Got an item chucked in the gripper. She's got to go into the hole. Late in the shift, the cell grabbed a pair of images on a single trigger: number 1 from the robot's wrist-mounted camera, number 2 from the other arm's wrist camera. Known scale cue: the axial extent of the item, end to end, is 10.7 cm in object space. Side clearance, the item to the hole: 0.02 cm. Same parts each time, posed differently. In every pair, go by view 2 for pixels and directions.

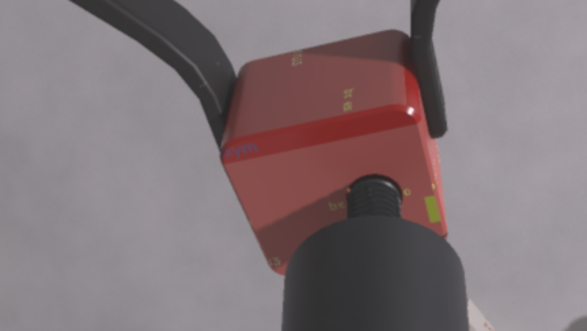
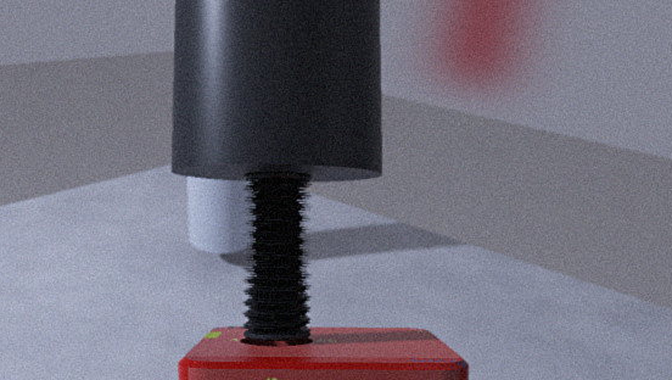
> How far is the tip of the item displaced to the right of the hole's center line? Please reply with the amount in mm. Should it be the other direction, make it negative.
0.1
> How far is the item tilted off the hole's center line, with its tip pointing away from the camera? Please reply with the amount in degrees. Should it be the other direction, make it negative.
0.0
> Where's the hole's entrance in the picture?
(276, 340)
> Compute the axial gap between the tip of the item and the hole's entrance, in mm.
0.6 mm

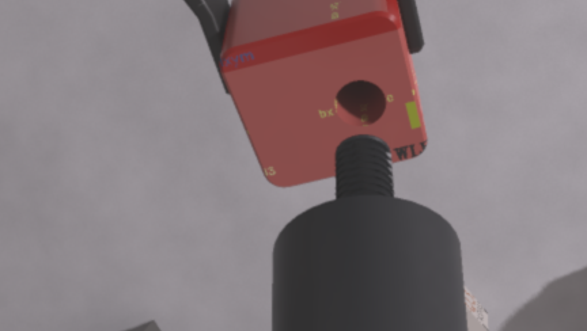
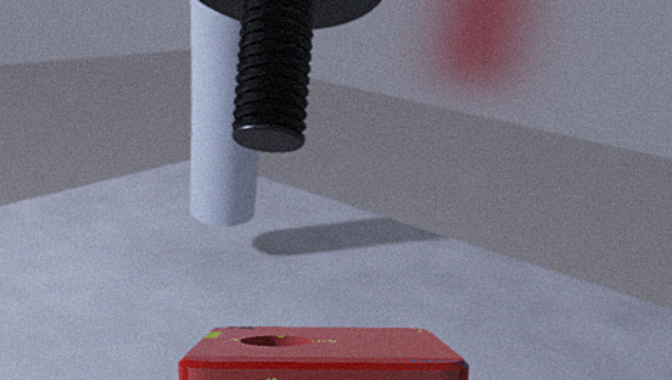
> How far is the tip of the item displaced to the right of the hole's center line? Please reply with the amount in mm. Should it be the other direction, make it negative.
-1.3
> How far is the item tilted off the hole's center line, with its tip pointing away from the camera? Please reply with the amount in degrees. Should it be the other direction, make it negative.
-10.8
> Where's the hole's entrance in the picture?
(276, 340)
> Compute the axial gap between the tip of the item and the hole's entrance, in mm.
27.2 mm
